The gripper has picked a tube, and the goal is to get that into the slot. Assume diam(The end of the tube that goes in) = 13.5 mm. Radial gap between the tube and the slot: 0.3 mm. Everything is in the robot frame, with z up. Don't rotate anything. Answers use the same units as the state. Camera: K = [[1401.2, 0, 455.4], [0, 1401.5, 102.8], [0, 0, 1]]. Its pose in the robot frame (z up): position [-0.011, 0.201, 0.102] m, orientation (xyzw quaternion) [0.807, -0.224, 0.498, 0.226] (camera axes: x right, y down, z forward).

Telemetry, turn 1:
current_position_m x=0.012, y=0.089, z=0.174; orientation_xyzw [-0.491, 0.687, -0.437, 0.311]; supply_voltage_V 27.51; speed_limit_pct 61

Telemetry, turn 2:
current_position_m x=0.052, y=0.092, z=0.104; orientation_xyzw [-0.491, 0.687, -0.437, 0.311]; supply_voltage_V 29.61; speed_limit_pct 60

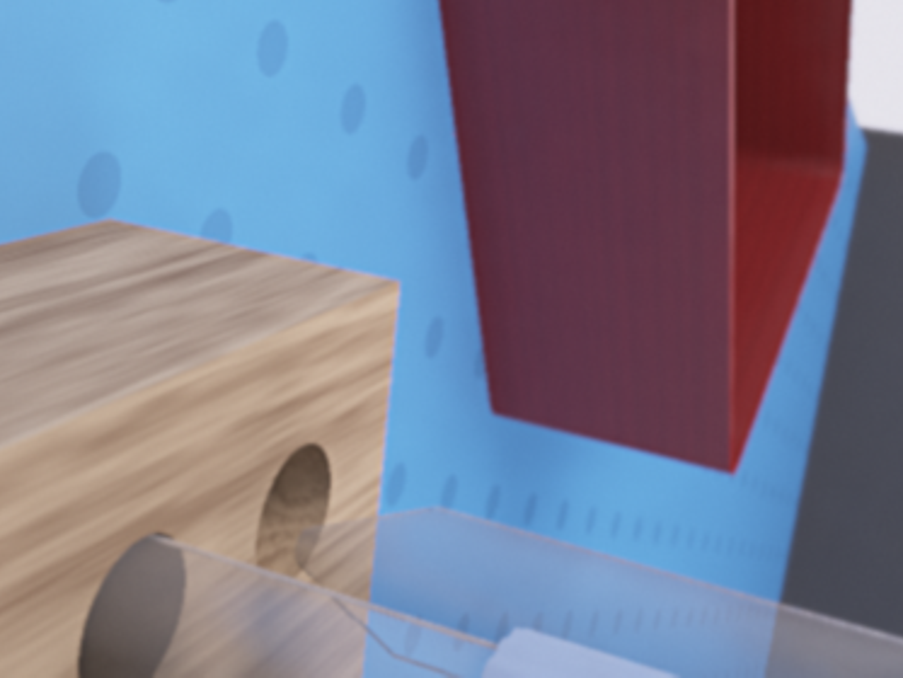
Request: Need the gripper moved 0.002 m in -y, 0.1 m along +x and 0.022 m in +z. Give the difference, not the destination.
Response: x=0.100, y=-0.002, z=0.022
